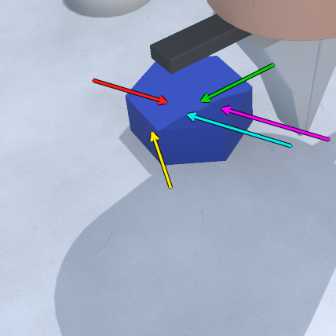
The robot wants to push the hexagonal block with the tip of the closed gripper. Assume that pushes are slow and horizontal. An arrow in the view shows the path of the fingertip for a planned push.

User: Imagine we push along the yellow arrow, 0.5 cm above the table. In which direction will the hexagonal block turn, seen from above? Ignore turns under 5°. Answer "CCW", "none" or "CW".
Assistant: CW
